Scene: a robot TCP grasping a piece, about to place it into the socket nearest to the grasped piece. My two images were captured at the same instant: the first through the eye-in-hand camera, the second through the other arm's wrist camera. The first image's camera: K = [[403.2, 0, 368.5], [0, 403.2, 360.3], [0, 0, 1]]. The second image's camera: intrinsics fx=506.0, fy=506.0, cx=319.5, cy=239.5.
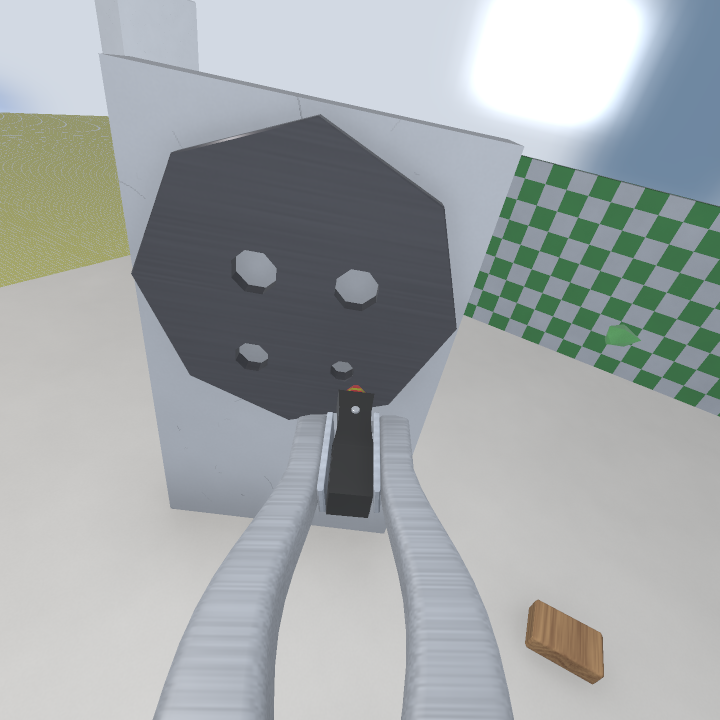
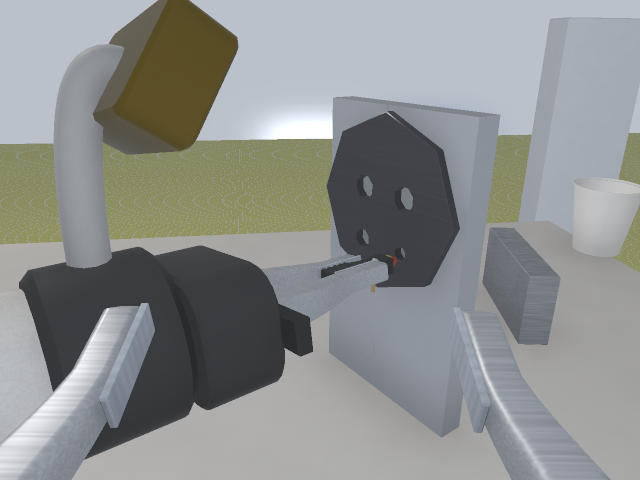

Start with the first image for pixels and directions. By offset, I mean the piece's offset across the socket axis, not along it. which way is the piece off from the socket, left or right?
right

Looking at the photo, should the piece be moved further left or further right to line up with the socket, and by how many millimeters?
Further left, 4.9 mm

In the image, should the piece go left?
Yes
